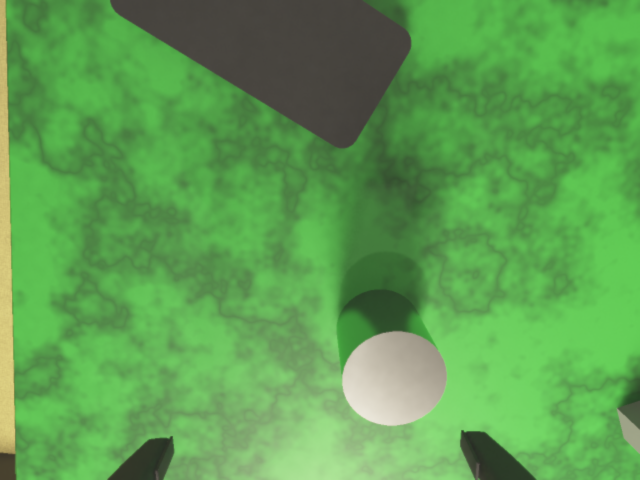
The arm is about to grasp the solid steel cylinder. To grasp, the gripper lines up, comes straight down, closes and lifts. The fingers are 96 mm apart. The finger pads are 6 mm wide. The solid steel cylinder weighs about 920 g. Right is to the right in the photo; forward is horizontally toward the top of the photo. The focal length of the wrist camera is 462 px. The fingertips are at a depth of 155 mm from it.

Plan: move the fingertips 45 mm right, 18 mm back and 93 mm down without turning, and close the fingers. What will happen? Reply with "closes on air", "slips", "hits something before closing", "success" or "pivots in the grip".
success
